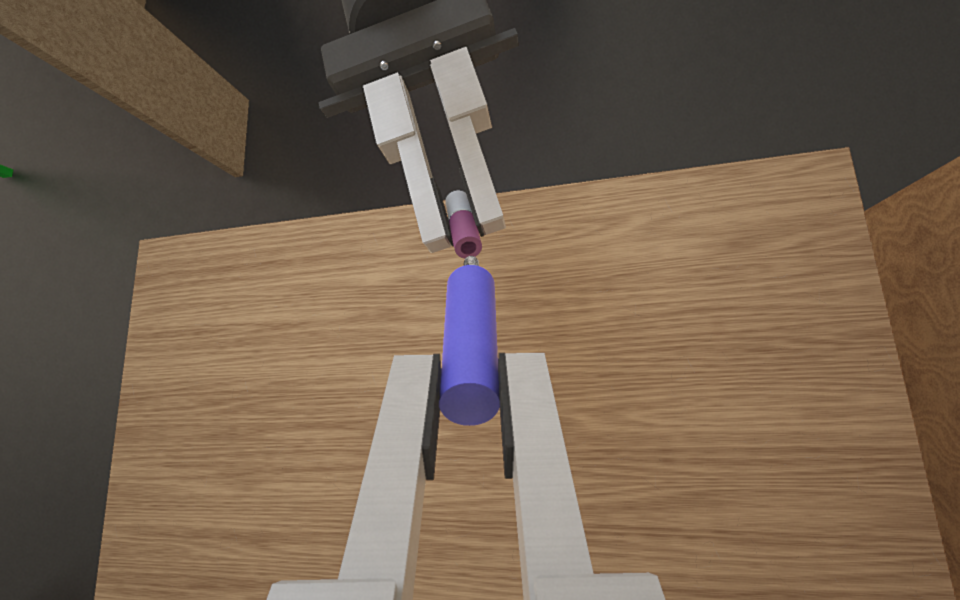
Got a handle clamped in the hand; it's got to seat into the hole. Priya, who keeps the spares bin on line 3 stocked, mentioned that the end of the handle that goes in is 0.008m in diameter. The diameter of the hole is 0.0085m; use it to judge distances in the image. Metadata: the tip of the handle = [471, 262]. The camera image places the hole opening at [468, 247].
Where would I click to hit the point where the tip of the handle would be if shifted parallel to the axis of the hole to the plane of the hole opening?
[468, 251]
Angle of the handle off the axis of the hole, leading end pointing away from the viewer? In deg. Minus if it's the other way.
14
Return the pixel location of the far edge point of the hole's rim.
[469, 254]
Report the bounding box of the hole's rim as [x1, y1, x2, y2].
[460, 241, 476, 254]
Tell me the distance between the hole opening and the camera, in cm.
21.7 cm
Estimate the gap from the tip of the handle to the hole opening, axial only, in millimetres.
8.9
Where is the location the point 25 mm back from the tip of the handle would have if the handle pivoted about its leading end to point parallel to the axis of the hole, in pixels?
[479, 296]
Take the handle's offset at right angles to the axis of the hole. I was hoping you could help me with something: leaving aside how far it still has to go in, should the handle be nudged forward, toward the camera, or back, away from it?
forward
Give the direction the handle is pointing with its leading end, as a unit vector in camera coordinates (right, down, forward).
[-0.01, -0.54, 0.84]
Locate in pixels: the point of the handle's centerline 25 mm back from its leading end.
[470, 287]
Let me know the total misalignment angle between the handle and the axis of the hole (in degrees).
15
